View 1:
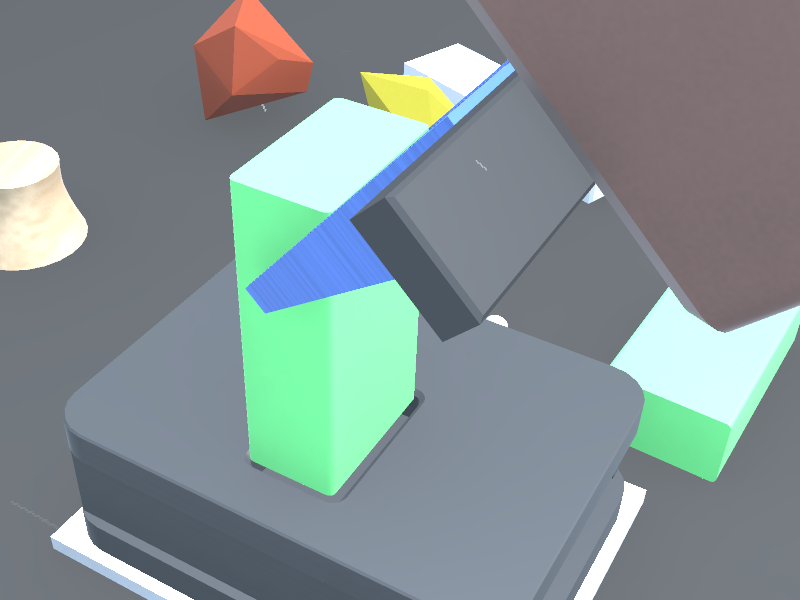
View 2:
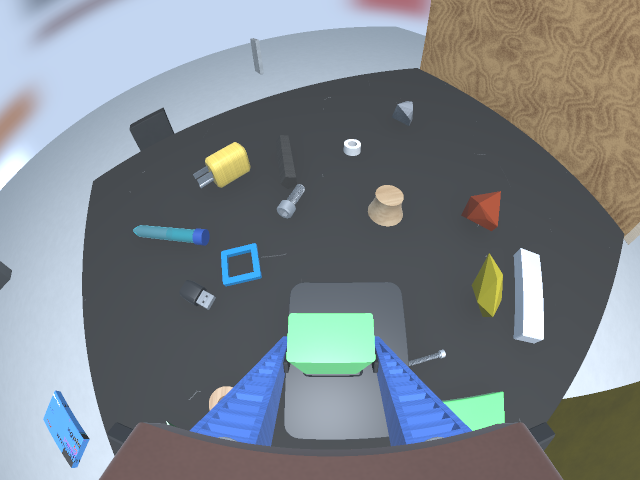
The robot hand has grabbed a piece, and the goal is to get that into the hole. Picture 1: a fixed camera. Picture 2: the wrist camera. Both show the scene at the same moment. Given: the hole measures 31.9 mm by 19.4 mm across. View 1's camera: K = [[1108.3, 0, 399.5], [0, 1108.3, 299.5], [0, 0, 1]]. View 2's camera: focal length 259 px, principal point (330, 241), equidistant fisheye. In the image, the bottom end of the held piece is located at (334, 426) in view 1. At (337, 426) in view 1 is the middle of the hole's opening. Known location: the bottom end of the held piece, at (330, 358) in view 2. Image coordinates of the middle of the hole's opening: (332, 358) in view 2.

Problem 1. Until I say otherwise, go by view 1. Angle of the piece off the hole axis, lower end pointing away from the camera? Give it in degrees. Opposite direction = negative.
0
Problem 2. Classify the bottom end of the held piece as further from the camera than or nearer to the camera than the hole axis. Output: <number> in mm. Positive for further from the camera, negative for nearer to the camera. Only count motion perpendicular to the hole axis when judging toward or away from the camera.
-1
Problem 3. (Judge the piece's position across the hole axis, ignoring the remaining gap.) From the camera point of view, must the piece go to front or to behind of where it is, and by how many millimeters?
To behind, 1 mm
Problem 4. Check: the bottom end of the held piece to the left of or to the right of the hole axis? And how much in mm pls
1 mm left
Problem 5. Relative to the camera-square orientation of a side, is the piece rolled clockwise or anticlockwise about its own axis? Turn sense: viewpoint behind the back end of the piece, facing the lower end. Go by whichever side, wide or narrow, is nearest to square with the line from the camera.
Clockwise
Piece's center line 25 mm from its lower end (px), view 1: (334, 322)
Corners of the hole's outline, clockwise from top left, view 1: (338, 361), (423, 395), (336, 502), (245, 460)
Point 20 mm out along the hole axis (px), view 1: (337, 345)
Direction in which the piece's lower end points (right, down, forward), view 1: [-0.03, 0.79, 0.62]
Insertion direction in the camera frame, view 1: [-0.03, 0.79, 0.62]
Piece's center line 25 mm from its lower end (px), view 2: (330, 352)
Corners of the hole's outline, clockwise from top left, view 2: (305, 342), (360, 342), (361, 374), (304, 374)
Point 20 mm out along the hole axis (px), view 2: (333, 353)
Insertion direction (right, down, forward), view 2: [0.00, 0.55, 0.84]
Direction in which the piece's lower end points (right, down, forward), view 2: [0.00, 0.55, 0.84]
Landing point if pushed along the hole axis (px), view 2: (330, 358)
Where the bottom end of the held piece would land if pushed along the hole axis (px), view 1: (334, 430)
